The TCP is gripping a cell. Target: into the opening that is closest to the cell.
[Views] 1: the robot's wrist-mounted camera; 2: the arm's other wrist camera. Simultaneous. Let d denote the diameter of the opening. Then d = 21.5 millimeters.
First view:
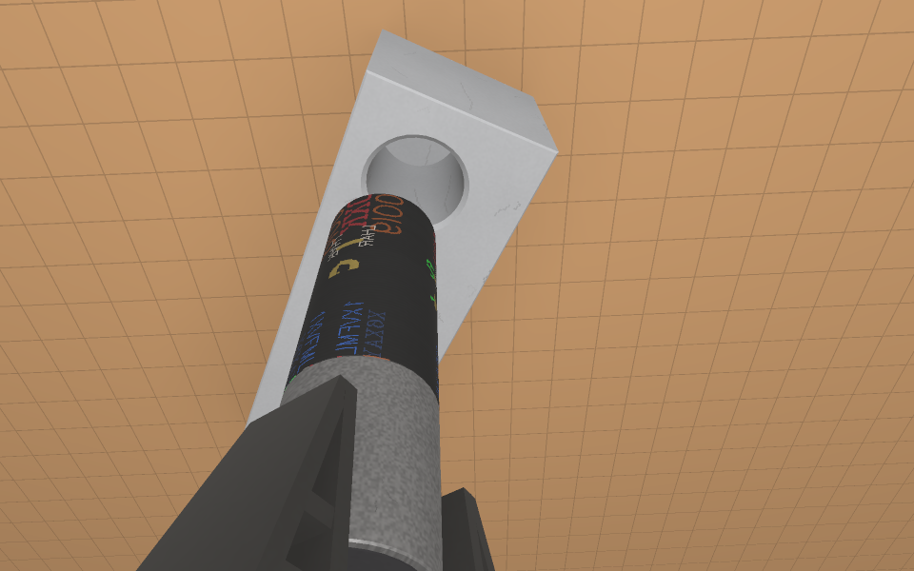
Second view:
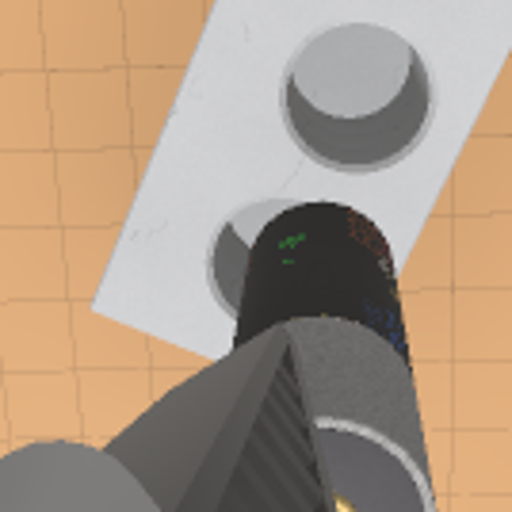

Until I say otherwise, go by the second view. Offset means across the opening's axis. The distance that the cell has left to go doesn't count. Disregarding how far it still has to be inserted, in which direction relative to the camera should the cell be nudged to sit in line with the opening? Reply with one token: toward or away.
away
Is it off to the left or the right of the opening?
right
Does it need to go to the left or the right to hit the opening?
left
